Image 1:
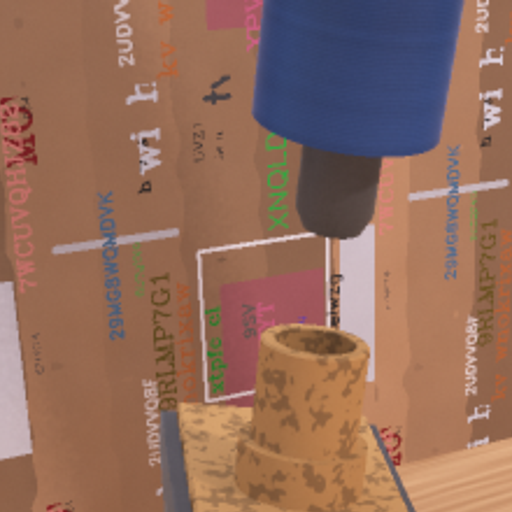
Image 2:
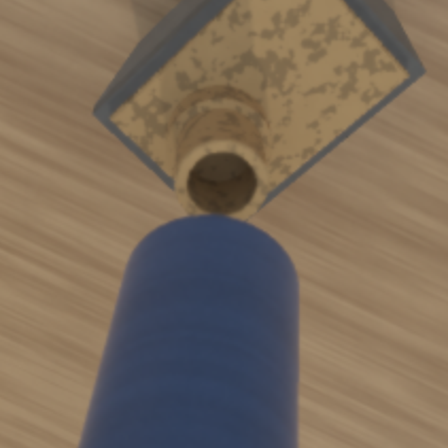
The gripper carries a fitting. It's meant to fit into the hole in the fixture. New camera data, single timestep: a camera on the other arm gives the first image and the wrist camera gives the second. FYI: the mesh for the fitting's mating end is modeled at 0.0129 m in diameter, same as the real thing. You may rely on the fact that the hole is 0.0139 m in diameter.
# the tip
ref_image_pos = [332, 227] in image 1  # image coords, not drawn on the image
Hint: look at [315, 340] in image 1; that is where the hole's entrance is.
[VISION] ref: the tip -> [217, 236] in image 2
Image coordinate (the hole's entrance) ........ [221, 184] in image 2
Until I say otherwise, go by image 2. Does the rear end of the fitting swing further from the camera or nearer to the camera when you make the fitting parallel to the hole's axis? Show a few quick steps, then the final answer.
If it were straight, the fitting would be seen about 28° from end-on
It's seen about 33° from end-on
Its rear end leans 33 - 28 = 5° further from the camera, so its tip points nearer to the camera
So: Nearer
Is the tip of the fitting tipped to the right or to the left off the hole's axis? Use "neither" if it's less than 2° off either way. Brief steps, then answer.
Tip at [217, 236]
50 mm back along its center line: [192, 423]
If it were straight, that would be at [227, 401]
The difference has a component of 36.7 px to the left
At about 7.09 px/mm, that's 36.7 / 7.09 = 5.2 mm
Its rear end leans asin(5.2 / 50) = 6° that way, so its tip points to the right
So: Right
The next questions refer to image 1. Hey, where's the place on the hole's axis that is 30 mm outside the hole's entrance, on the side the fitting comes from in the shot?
[337, 161]
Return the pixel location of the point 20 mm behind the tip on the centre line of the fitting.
[349, 104]
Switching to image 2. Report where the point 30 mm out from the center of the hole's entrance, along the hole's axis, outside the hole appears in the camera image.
[226, 256]
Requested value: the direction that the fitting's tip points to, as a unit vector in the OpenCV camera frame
[0.15, -0.57, 0.81]
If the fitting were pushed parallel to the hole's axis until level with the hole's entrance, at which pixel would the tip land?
[215, 190]
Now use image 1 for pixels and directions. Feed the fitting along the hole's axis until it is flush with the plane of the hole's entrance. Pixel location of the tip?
[317, 344]
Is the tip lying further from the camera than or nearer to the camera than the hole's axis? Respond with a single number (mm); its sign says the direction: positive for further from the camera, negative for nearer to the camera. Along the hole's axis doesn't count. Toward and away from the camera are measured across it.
-1.8
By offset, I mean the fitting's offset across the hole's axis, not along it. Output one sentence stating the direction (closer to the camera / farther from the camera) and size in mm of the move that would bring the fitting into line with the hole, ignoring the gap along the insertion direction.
Move it 1.8 mm farther from the camera.
